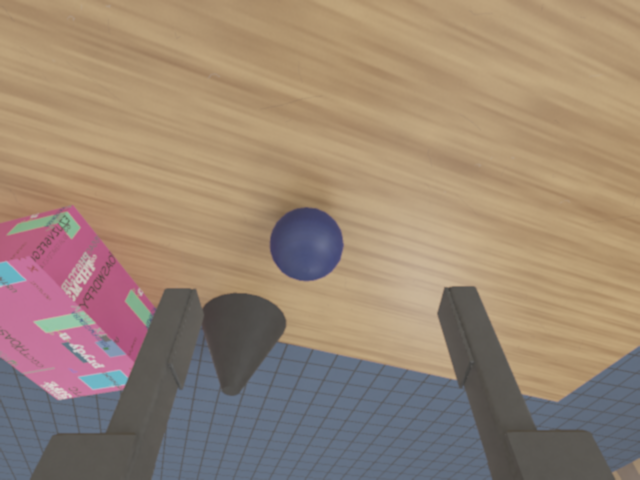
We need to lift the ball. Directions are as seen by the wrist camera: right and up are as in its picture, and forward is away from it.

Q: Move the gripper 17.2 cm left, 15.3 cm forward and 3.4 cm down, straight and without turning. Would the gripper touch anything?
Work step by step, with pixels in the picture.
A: Path of the gripper's tip: (320, 301) to (89, 314)
Height above the table: 10.0 cm to 0.2 cm
After 13.0 cm, a finger hits the box at (62, 317).
Answer: Yes
